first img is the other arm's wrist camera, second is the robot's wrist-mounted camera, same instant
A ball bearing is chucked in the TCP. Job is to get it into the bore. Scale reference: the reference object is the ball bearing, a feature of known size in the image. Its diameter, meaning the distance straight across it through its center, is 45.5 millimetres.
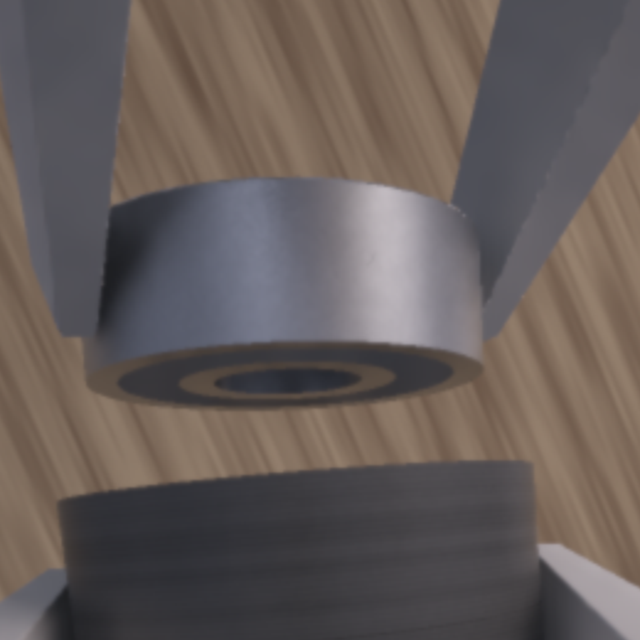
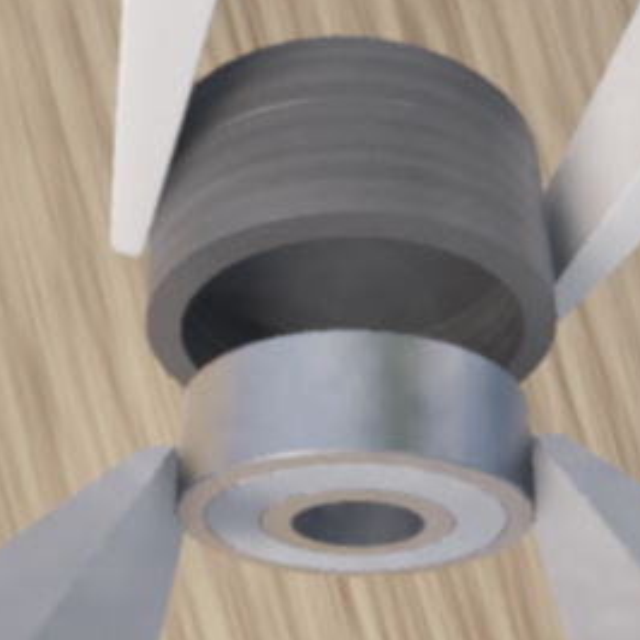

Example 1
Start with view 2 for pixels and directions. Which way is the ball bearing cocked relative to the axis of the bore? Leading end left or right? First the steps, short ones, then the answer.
Leading end at (358, 421)
10 mm back along its center line: (358, 491)
If it were straight, that would be at (361, 491)
The difference has a component of 3.2 px left
At about 7.75 px/mm, that's 3.2 / 7.75 = 0.4 mm
Its back end leans asin(0.4 / 10) = 2° that way, so its leading end points right
Answer: right
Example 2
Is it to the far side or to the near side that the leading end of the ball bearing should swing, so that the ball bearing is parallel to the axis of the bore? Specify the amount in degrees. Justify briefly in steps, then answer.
If it were straight, the ball bearing would be seen about 63° from end-on
It's seen about 64° from end-on
Its back end leans 64 - 63 = 1° to the far side, so its leading end points to the near side
Answer: far side, 1°
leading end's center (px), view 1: (288, 382)
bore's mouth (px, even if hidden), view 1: (299, 484)
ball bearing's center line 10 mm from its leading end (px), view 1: (282, 292)
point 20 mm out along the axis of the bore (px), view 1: (281, 307)
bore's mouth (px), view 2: (355, 343)
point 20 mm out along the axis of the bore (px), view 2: (361, 478)
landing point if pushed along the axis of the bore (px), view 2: (355, 344)
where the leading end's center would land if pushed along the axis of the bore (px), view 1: (298, 485)
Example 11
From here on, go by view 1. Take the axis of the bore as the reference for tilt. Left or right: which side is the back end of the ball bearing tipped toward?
Right
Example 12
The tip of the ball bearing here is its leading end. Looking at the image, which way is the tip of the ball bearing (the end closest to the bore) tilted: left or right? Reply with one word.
left
